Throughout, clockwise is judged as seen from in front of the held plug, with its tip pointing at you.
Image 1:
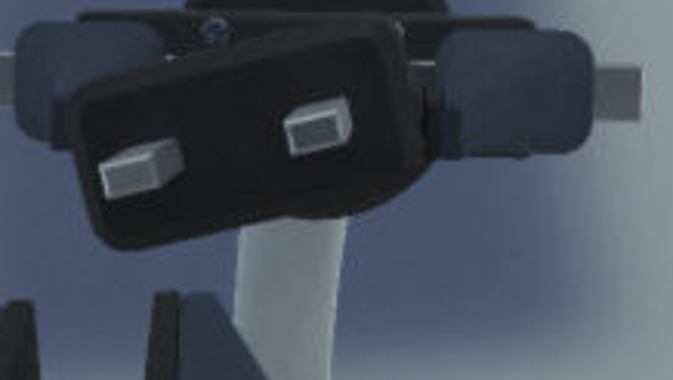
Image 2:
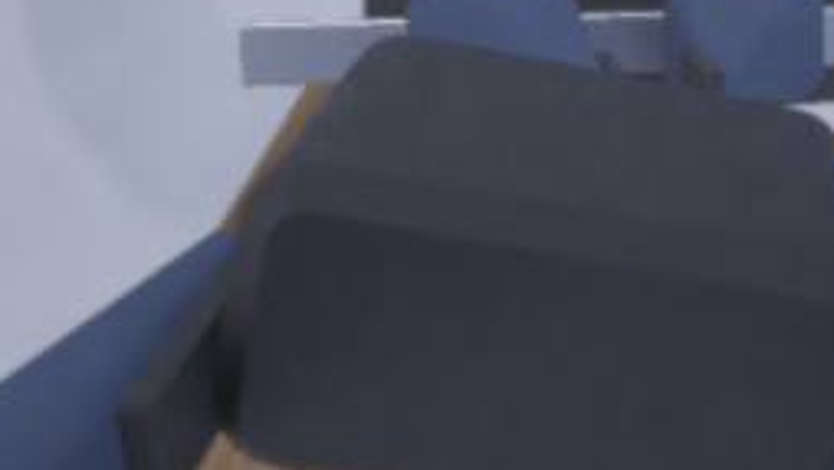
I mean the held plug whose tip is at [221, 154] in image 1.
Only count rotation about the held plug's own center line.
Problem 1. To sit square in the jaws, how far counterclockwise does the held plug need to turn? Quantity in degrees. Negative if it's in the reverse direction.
-14.7

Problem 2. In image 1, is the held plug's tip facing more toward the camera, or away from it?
toward
